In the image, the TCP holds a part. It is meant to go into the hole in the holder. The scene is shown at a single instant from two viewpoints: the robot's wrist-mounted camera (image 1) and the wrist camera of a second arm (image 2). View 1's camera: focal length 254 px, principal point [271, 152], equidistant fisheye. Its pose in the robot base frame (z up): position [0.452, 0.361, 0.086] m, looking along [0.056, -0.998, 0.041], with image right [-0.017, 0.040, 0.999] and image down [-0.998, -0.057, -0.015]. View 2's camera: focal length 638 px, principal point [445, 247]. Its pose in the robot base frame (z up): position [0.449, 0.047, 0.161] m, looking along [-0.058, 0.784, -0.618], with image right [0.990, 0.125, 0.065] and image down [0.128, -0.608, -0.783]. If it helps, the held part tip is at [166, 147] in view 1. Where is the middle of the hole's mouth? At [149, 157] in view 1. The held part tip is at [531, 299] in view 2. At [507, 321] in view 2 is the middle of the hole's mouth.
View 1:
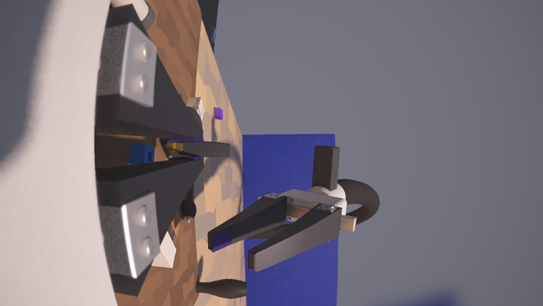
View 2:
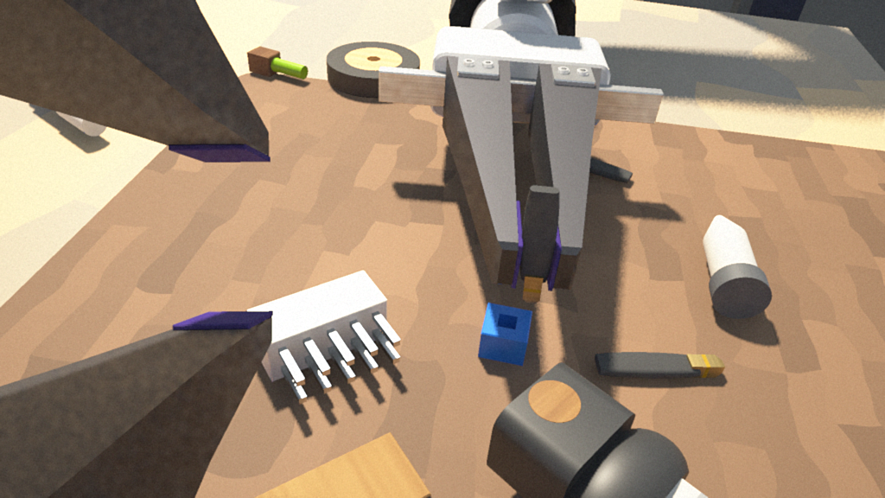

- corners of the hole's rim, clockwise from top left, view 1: [148, 151], [152, 153], [151, 162], [147, 161]
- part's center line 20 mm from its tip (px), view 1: [194, 148]
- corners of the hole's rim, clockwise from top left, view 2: [499, 313], [517, 316], [515, 329], [496, 326]
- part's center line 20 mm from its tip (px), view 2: [537, 252]
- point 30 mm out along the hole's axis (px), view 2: [519, 251]
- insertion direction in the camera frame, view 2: [-0.06, 0.78, 0.62]
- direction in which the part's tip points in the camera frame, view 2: [0.00, 0.77, 0.64]
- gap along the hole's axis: 11.6 mm
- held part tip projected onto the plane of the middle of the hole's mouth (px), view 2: [525, 325]
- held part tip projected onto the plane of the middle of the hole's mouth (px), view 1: [150, 147]
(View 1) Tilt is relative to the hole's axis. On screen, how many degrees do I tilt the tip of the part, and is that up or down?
3.4°, down
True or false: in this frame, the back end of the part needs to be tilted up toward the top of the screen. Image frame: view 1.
True
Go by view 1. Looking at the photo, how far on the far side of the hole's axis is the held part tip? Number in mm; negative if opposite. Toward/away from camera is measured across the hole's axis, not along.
1.2
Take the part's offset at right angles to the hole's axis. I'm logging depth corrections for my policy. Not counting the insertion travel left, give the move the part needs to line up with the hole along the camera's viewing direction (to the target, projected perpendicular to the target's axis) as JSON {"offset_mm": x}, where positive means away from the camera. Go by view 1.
{"offset_mm": -1.2}
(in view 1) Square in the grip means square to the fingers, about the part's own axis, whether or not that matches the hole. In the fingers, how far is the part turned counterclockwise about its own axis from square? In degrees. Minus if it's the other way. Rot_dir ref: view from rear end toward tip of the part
-6.7
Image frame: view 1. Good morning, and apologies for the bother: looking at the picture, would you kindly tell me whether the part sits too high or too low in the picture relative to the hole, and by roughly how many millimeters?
Too high, by 6.2 mm
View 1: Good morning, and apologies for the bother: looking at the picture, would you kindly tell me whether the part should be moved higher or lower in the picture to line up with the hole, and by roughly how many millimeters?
Lower, by 6.2 mm
